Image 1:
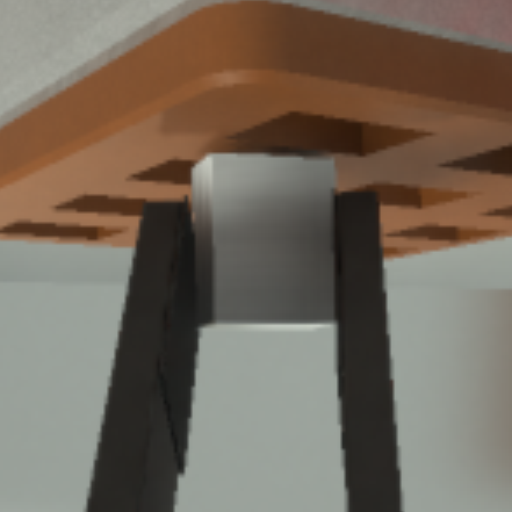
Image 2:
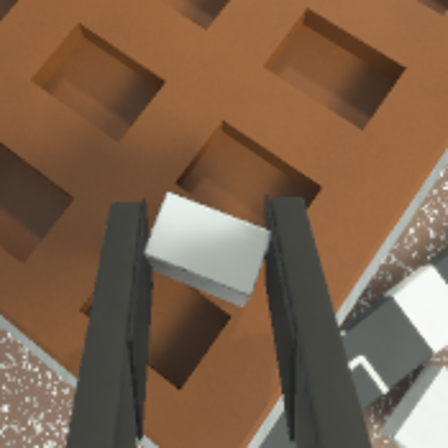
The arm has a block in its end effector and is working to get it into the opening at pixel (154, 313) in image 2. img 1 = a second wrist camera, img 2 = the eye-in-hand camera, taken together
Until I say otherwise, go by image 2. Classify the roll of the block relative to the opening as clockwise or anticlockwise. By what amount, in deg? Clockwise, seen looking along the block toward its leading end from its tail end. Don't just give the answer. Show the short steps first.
Across its leading end, its midline runs from [162, 244] to [252, 279]
Matched to the opening, that would run from [168, 233] to [246, 291]
So it's rolled about 15° anticlockwise
=> anticlockwise, 15°

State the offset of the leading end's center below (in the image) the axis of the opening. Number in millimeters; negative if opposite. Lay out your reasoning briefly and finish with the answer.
Leading end at [206, 261], opening at [154, 313]
Gap along the axis ≈ 1.3 mm
Pushed straight in, it lands at [206, 262]
Its miss has a component of 50.4 px toward the top of the picture
Scale that way ≈ 5.09 px/mm
Offset = 50.4 / 5.09 = 9.9 mm
=> -9.9

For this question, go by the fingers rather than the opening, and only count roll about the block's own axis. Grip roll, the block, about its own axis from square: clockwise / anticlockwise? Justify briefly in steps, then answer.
Across its leading end, its midline runs from [162, 244] to [252, 279]
Square in the fingers, that would run from [159, 262] to [255, 260]
So it's rolled about 23° clockwise
=> clockwise

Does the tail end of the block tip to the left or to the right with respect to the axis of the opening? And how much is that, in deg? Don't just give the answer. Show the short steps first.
Leading end at [206, 261]
20 mm back along its center line: [207, 247]
If it were straight, that would be at [207, 247]
The difference has a component of 0.0 px to the right
At about 5.76 px/mm, that's 0.0 / 5.76 = 0.0 mm
Its tail end leans asin(0.0 / 20) = 0° that way
=> 0°

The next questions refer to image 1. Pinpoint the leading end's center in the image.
[262, 162]

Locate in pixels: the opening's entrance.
[330, 135]

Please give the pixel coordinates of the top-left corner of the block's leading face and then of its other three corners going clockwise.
[191, 167], [211, 150], [334, 157], [308, 172]

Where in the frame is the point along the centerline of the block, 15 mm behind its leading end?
[264, 259]

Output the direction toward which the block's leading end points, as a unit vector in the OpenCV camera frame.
[-0.03, -0.99, 0.12]

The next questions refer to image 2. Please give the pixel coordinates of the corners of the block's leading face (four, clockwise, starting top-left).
[172, 218], [262, 252], [242, 307], [151, 270]

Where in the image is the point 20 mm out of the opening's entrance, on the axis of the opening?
[147, 306]

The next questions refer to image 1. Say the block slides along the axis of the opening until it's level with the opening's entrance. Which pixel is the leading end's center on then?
[262, 153]

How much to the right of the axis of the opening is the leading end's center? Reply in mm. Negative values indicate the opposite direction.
-10.2

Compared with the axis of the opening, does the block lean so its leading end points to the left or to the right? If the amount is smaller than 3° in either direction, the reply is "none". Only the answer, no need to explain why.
none
